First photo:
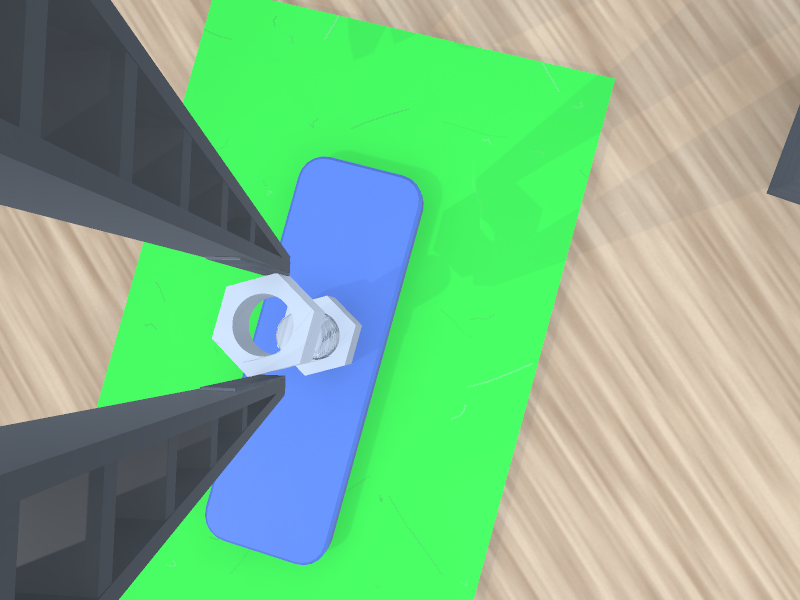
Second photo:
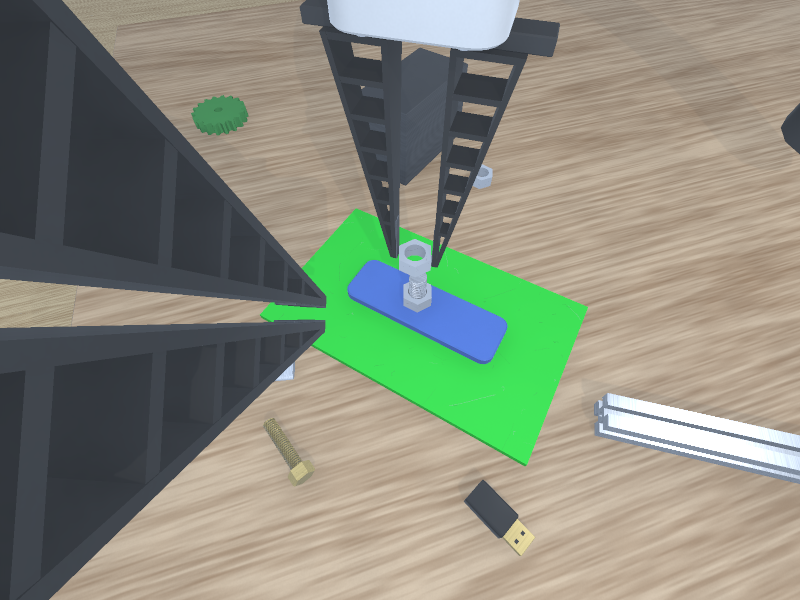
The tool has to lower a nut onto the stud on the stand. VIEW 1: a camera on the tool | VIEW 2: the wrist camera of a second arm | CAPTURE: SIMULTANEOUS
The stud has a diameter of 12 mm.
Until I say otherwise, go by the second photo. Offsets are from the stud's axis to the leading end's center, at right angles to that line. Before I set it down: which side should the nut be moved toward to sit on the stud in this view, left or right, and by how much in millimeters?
Right, 2.6 millimeters
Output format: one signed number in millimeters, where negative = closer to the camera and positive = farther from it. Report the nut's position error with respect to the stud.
-0.6
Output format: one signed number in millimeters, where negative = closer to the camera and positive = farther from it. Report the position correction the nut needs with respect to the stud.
0.6
